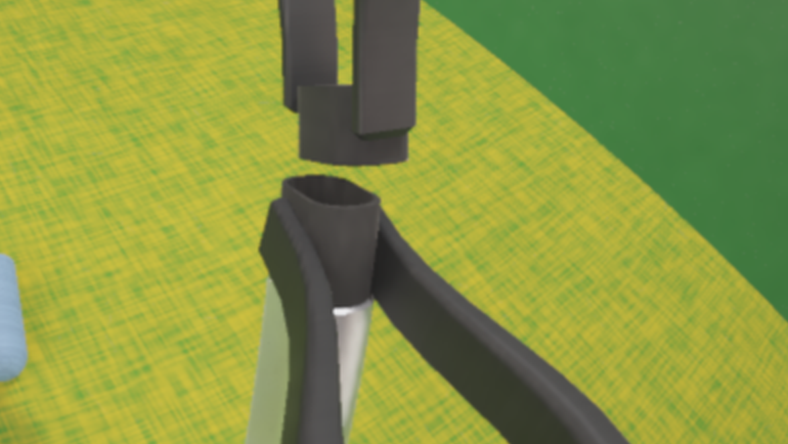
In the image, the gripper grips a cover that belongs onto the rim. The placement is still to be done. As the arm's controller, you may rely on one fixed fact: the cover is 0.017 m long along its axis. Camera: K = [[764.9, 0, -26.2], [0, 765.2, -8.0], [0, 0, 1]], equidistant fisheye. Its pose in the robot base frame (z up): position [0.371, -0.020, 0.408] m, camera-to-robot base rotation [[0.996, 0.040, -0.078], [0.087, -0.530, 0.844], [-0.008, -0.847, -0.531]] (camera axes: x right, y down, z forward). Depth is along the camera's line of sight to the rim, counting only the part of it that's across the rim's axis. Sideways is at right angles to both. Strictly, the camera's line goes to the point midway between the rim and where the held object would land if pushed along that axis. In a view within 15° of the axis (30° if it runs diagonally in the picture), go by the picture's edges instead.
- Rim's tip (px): (329, 189)
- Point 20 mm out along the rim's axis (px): (336, 95)
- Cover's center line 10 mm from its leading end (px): (351, 116)
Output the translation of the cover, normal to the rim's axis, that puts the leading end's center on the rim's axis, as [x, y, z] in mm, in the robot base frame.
[-11.9, -14.3, 8.1]
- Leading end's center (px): (351, 159)
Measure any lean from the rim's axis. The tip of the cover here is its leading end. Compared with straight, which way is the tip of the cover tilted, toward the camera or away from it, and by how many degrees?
Toward the camera, 7°
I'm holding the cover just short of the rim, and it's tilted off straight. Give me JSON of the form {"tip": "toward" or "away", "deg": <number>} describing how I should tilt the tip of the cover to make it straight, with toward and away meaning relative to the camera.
{"tip": "away", "deg": 7}
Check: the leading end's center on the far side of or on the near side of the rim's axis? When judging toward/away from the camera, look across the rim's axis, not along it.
Far side
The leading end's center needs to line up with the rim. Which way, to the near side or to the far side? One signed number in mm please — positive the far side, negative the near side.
-19.8
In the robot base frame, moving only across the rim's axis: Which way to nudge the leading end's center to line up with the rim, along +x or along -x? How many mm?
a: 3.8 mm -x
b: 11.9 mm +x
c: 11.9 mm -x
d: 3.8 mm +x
c
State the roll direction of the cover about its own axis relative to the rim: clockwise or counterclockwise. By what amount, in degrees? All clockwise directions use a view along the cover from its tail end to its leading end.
1° counterclockwise
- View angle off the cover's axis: 84°
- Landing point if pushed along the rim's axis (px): (350, 168)
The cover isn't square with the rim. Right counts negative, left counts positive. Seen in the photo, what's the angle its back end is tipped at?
4°
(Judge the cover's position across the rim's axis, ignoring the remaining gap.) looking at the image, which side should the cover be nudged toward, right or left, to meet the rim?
left
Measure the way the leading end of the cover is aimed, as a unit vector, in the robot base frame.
[0.05, -0.63, -0.78]
